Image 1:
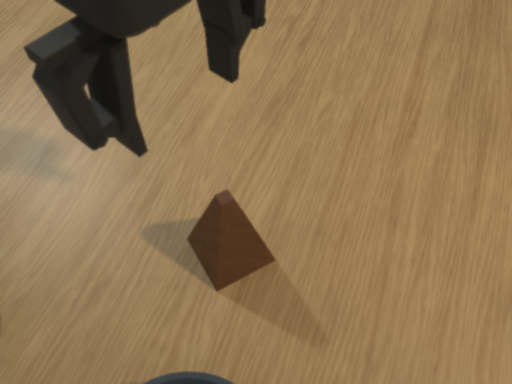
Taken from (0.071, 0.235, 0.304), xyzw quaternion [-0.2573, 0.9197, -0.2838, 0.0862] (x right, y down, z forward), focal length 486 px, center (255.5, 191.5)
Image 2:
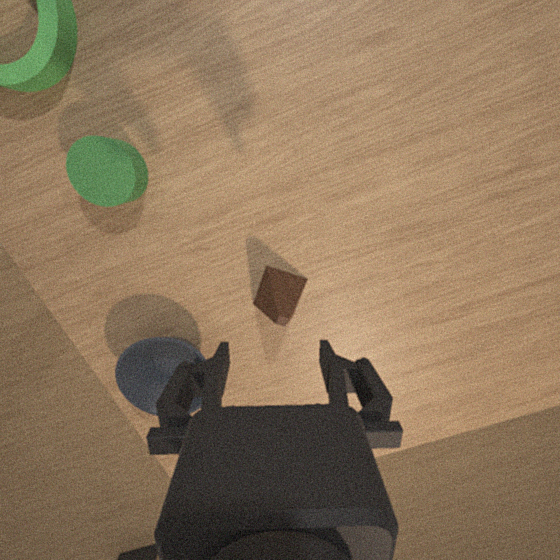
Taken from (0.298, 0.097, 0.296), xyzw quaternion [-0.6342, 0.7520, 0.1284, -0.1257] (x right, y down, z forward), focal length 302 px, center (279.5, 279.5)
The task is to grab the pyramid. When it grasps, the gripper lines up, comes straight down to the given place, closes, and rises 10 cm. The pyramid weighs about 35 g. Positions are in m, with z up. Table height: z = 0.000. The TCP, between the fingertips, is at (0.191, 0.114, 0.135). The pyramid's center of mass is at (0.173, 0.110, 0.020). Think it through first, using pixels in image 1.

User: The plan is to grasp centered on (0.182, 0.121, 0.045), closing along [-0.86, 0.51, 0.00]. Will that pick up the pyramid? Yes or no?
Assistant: Open fingertips: (188, 189) and (225, 258)
Their height above the table: 0.045 m
Way in: clear.
The fingers overlap it by 0.018 m from their tips.
Width at the pads: 0.020 m
Once gripped, the pads press on it about 15° from head-on.
Weight: about 35 g
Center of mass: (229, 235), 0.008 m horizontally from the middle of where it's gripped
The pads can hold that.
Answer: Yes
